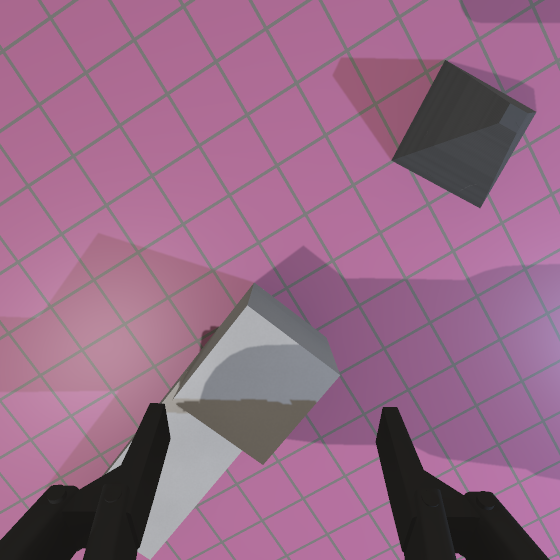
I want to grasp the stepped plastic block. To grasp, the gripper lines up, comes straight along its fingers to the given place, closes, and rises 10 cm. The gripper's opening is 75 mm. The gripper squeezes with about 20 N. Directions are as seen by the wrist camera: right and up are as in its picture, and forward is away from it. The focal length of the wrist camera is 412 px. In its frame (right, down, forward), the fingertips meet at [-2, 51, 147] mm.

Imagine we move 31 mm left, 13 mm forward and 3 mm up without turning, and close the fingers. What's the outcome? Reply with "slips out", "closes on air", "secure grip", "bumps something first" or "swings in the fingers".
bumps something first

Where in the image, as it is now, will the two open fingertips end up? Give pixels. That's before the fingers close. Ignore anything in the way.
[95, 401] and [289, 404]

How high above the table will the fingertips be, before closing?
20 mm
